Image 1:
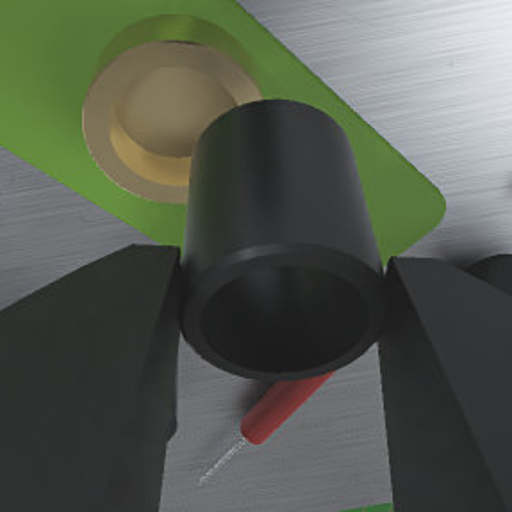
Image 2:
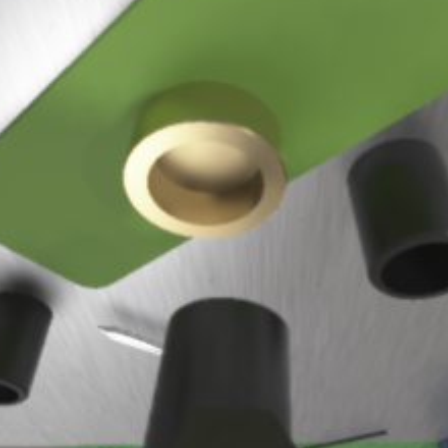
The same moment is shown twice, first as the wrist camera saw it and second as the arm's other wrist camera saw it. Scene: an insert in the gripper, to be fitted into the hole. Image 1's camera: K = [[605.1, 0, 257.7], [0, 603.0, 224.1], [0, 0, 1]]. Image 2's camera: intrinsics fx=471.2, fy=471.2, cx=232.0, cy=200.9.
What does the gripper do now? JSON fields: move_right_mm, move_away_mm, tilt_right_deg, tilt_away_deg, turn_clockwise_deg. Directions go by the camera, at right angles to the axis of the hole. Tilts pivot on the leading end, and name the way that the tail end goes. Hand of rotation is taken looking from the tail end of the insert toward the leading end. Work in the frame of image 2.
{"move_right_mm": -6.3, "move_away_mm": -16.5, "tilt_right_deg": 4, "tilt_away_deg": 4, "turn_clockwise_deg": 0}

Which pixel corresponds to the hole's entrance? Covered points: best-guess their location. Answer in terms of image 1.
(176, 130)

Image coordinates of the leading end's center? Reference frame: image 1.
(272, 170)

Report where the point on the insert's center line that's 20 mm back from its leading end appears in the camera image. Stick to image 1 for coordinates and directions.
(279, 258)

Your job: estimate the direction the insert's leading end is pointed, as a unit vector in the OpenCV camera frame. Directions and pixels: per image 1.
[-0.03, -0.67, 0.74]

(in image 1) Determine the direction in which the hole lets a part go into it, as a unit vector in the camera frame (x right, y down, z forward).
[-0.10, -0.61, 0.79]

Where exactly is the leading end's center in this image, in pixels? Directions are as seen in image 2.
(228, 334)

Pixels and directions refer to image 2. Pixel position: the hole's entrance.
(205, 187)

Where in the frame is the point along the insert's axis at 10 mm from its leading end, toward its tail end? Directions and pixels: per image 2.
(224, 378)

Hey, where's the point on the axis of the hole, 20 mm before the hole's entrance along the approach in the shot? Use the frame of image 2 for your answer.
(200, 257)

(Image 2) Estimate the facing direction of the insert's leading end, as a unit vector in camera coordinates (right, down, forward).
[0.07, -0.67, 0.74]

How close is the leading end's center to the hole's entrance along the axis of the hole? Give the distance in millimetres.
27.6 mm

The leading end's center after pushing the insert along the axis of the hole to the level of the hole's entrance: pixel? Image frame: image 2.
(229, 234)

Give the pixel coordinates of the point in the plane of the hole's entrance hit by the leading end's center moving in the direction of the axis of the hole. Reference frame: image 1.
(256, 95)
